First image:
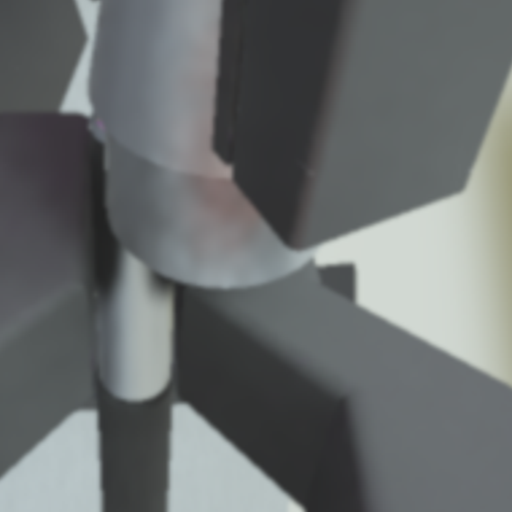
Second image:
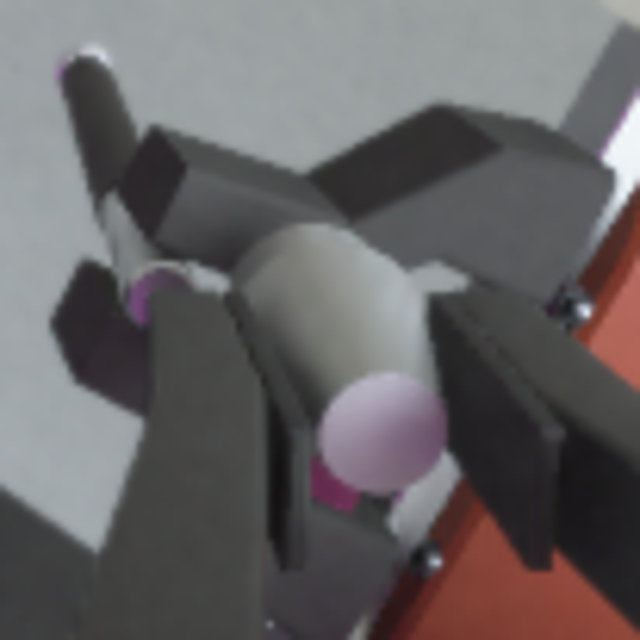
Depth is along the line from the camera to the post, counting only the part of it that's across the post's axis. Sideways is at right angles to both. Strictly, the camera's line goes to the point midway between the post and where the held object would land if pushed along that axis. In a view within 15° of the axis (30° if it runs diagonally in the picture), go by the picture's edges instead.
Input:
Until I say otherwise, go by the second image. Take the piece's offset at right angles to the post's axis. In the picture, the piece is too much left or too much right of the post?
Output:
Too much right
